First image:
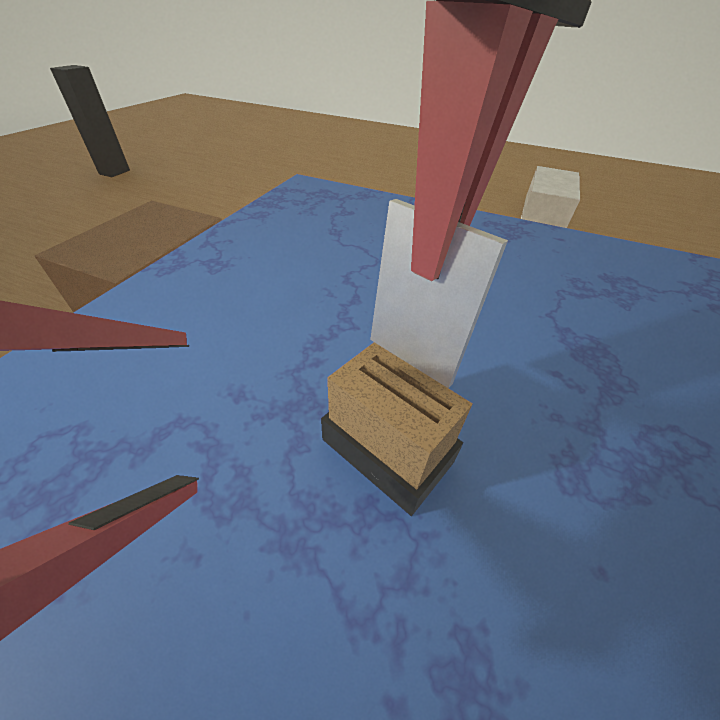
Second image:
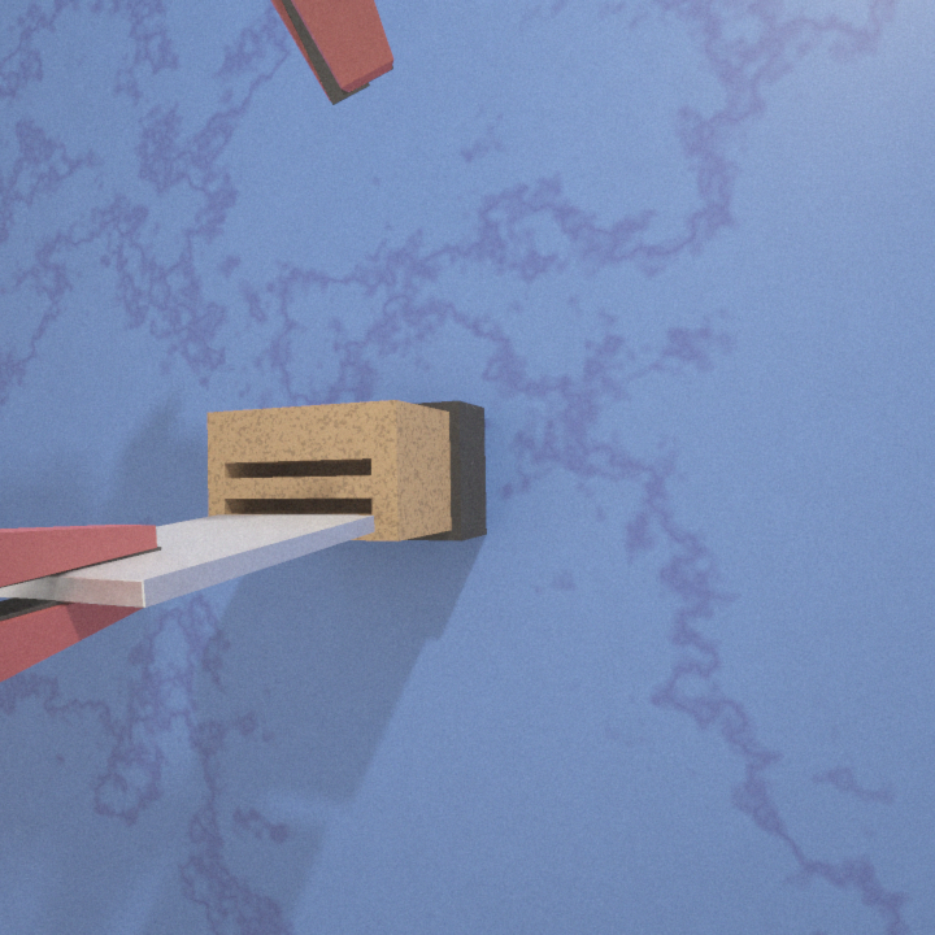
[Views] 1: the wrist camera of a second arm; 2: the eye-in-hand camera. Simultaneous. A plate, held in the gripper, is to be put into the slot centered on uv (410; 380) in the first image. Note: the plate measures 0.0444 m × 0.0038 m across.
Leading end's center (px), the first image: [409, 360]
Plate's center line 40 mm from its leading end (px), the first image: [428, 284]
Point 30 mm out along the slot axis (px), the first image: [421, 332]
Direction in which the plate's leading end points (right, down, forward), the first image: [-0.08, 0.73, 0.68]
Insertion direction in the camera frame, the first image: [-0.04, 0.69, 0.72]
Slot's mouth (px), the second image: [294, 506]
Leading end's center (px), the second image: [293, 522]
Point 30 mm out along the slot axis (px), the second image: [208, 513]
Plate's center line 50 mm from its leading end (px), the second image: [117, 565]
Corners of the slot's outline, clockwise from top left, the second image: [224, 498], [371, 497], [371, 515], [224, 514]
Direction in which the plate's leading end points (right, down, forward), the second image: [0.35, -0.07, 0.93]
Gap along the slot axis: 7.1 mm
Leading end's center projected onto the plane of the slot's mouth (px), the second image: [310, 520]
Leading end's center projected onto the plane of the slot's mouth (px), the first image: [407, 371]

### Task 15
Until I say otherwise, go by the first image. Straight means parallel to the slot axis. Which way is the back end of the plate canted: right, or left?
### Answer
It's canted right.

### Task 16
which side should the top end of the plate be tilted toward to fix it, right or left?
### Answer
left

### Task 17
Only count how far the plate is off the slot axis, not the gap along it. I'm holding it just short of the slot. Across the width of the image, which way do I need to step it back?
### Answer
To the right.

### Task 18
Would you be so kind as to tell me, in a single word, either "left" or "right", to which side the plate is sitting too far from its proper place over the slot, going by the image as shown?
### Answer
left

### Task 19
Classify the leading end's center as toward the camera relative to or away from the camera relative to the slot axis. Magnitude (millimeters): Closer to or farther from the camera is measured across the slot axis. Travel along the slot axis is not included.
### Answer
Away, 5.4 mm

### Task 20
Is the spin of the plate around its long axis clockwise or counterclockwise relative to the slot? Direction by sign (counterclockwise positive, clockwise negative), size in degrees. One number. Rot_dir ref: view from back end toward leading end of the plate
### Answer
0.0

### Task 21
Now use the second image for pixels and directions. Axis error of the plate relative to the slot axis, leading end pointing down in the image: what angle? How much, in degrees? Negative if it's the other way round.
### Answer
-4.5

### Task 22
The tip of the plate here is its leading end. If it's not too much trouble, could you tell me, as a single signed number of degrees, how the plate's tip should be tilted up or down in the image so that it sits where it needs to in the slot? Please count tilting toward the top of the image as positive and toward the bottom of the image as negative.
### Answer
-4.5°
